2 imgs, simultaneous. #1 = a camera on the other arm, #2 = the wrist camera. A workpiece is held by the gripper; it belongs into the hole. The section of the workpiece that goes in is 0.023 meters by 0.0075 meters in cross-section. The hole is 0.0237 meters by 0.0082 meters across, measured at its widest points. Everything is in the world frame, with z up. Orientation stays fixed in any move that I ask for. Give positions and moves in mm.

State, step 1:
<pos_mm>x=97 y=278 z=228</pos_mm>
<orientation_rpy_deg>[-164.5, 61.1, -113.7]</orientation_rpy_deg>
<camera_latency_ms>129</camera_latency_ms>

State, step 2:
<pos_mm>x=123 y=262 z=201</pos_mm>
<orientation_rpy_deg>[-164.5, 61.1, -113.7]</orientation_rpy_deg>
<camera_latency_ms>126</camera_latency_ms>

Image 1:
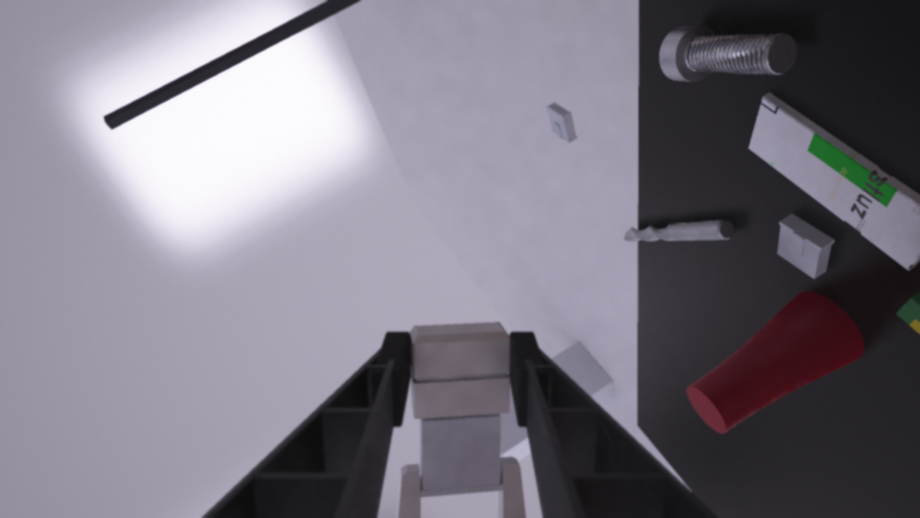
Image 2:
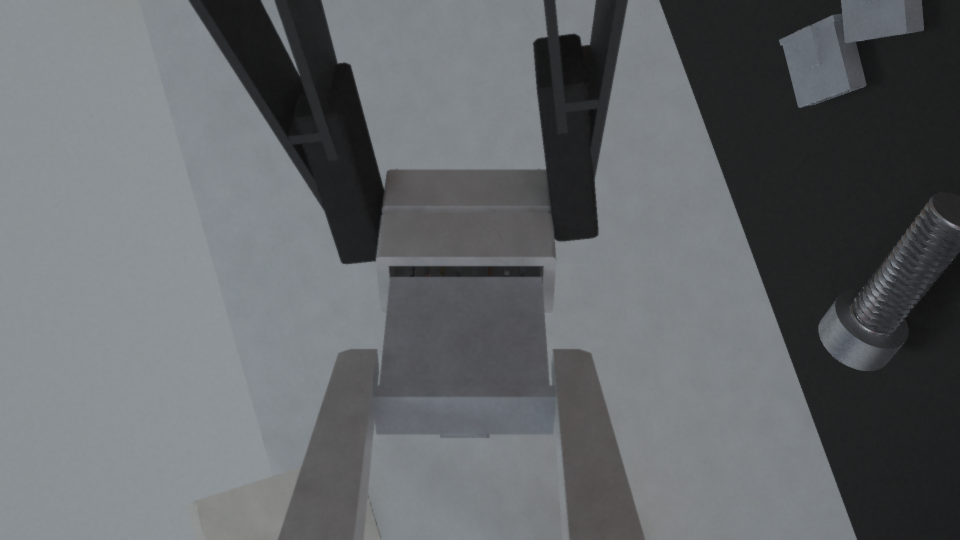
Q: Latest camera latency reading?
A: 126 ms
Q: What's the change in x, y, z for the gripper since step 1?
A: x=26 y=-16 z=-27
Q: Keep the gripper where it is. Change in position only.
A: x=0 y=0 z=0
